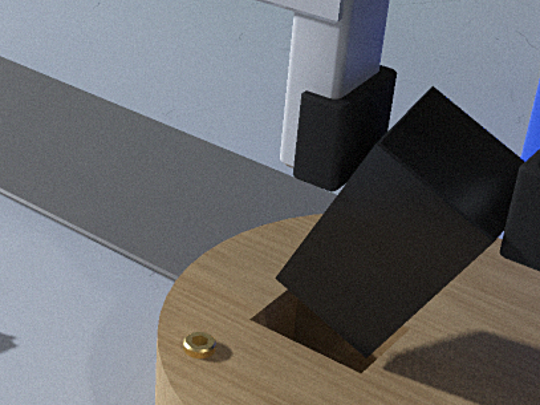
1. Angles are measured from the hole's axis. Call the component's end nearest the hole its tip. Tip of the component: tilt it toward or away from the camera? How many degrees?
Toward, 28°

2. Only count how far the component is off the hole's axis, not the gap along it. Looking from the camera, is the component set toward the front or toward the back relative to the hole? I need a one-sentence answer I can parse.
It is set toward the front.

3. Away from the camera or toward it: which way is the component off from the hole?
toward

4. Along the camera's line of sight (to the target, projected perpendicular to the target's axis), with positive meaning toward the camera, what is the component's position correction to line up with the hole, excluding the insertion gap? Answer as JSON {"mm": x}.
{"mm": -1.0}

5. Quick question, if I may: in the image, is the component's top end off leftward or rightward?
It is off 16° rightward.

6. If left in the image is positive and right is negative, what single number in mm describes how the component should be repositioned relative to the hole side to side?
+1.8 mm

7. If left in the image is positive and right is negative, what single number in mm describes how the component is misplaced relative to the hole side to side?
-1.8 mm
